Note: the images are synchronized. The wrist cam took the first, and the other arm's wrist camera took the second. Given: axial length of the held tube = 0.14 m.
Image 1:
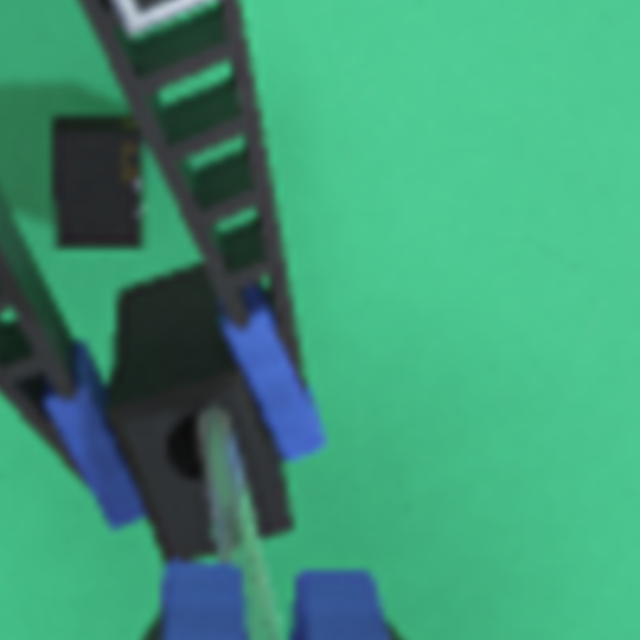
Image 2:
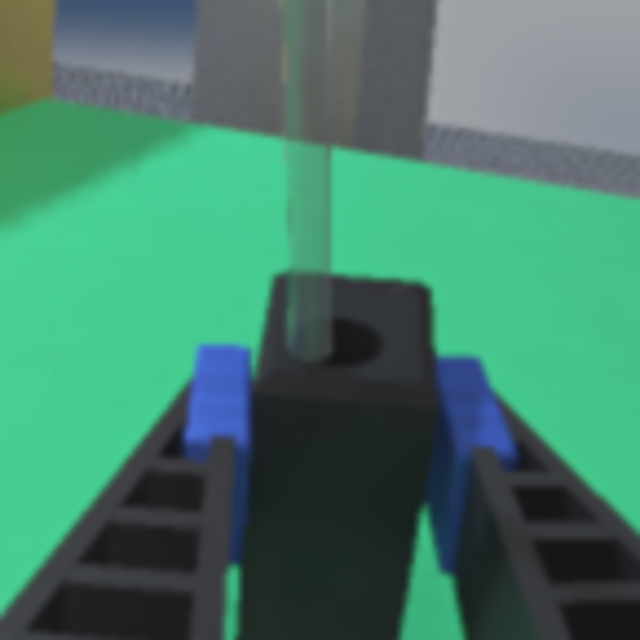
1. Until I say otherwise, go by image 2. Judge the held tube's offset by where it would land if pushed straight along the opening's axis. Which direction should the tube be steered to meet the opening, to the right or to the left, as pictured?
It should be steered to the right.
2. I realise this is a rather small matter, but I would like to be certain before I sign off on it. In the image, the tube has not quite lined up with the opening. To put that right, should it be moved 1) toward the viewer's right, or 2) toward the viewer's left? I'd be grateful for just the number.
1
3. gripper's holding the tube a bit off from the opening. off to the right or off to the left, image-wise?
to the left
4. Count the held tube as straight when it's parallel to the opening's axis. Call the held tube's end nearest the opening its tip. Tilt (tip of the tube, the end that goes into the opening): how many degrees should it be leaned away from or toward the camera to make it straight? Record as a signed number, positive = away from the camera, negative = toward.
-9°
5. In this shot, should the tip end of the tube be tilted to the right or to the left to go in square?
It should be tilted to the left.
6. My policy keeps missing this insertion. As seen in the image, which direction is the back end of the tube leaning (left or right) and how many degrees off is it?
Left, 4 degrees
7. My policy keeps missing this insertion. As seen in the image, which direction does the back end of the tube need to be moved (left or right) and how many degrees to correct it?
Right, 4 degrees
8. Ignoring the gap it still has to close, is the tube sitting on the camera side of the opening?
Yes
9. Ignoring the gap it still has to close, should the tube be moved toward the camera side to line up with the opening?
No
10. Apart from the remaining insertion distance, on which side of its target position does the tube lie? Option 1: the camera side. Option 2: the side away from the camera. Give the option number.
1
